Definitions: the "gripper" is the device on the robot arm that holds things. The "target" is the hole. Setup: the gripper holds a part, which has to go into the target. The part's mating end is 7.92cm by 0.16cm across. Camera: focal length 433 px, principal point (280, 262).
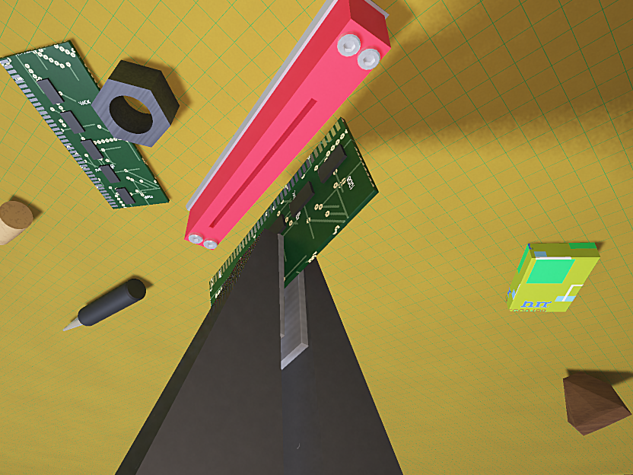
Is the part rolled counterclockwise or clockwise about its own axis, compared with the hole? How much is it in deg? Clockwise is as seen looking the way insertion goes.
clockwise, 2 degrees
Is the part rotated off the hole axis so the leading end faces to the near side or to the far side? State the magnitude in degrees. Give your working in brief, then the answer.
Leading end at (266, 212)
10 mm back along its center line: (270, 233)
If it were straight, that would be at (264, 236)
The difference has a component of 2.5 px to the near side
At about 1.94 px/mm, that's 2.5 / 1.94 = 1.3 mm
Its rear end leans asin(1.3 / 10) = 7° that way, so its leading end points to the far side
So: far side, 7 degrees
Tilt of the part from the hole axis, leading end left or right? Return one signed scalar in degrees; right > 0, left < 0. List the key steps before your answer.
Leading end at (266, 212)
10 mm back along its center line: (270, 233)
If it were straight, that would be at (264, 236)
The difference has a component of 5.5 px right
At about 3.14 px/mm, that's 5.5 / 3.14 = 1.8 mm
Its rear end leans asin(1.8 / 10) = 10° that way, so its leading end points left
So: -10
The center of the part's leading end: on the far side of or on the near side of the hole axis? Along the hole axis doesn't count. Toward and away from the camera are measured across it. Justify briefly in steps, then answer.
Leading end at (266, 212), hole at (254, 174)
Gap along the axis ≈ 28.5 mm
Pushed straight in, it lands at (270, 154)
Its miss has a component of 22.2 px to the near side
Scale that way ≈ 1.97 px/mm
Offset = 22.2 / 1.97 = 11.3 mm
So: near side
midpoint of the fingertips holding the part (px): (275, 255)
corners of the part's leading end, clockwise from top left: (336, 121), (340, 123), (215, 279), (211, 278)
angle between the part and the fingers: 12 degrees
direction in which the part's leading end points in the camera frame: [-0.16, -0.75, 0.65]
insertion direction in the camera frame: [0.03, -0.82, 0.56]
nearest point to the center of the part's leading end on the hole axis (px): (248, 232)
